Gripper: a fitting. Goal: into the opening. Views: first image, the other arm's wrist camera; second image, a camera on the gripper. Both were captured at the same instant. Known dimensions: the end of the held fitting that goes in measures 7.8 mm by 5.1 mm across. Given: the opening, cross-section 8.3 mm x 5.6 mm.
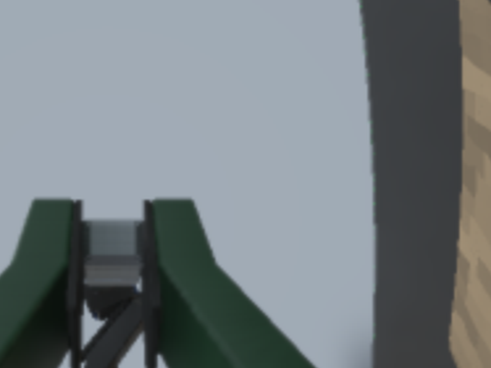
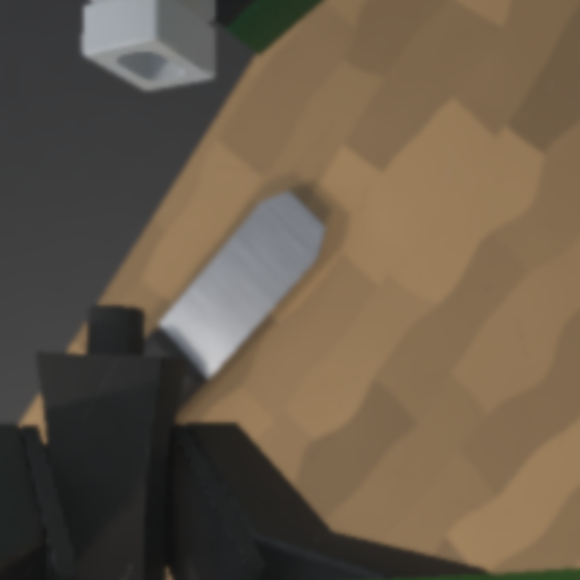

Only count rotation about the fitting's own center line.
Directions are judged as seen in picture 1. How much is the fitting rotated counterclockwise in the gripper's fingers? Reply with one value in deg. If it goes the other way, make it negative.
-25.3

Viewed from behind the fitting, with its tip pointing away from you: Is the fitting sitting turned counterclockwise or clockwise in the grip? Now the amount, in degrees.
25.3° counterclockwise

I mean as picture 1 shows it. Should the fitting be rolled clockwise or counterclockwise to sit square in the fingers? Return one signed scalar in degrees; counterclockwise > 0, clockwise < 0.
25.3

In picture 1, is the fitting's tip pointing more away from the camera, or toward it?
Toward
